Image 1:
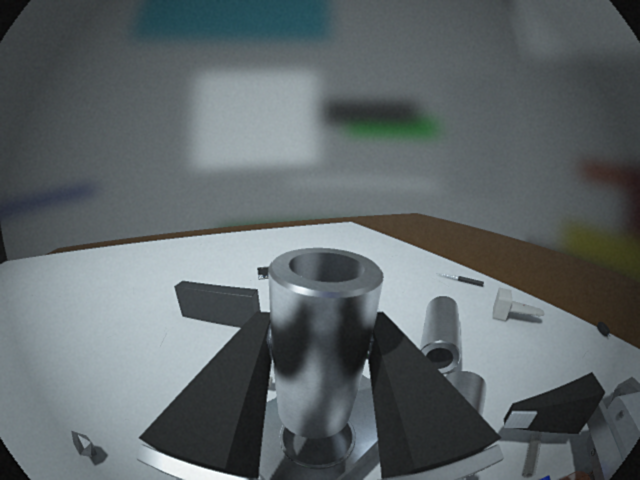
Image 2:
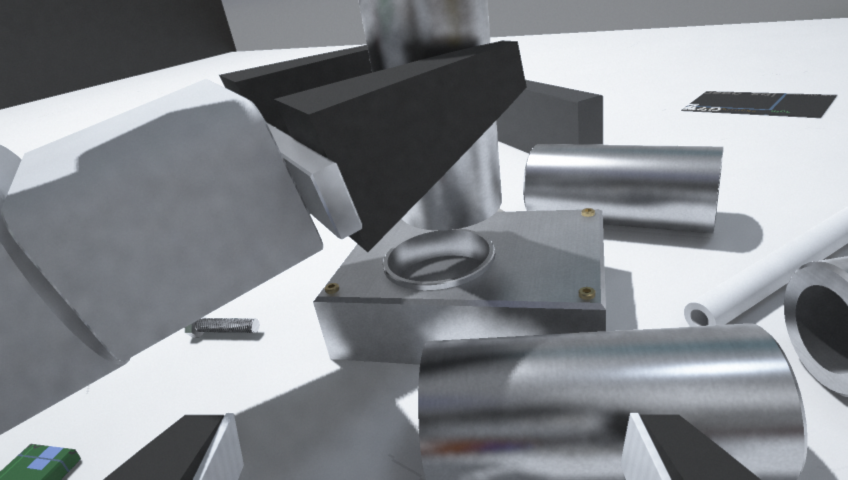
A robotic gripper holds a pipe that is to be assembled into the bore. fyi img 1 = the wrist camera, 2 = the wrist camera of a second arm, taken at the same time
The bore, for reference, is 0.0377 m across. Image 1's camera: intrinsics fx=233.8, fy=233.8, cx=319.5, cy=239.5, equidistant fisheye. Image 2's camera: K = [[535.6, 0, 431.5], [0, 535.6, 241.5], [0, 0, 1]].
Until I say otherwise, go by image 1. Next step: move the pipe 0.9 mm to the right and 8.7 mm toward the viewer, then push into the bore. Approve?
No. Tilt the pipe's top 4° to the left, pivoting on its tip. Then make that move, and guide it straight in.
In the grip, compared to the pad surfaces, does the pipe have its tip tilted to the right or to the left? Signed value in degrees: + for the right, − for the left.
-3
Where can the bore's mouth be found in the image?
[317, 435]
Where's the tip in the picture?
[314, 408]
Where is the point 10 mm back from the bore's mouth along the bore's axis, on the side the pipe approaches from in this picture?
[317, 427]
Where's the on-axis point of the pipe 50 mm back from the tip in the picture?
[320, 340]
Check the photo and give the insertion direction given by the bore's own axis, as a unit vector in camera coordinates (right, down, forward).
[0.01, 0.97, 0.26]
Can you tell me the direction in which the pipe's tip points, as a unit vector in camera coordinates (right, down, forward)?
[-0.06, 0.96, 0.29]
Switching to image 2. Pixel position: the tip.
[449, 203]
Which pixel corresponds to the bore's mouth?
[438, 253]
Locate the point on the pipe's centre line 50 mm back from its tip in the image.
[431, 62]
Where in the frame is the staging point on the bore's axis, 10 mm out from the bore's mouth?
[434, 229]
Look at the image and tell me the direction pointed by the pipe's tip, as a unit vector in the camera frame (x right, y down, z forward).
[0.13, 0.84, 0.52]
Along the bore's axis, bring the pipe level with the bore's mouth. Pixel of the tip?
[455, 244]
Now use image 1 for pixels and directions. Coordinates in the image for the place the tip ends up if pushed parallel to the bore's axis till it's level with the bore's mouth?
[315, 423]
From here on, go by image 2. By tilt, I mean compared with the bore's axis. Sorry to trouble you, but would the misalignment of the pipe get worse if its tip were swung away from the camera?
Yes
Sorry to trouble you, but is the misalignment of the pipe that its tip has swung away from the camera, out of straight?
Yes
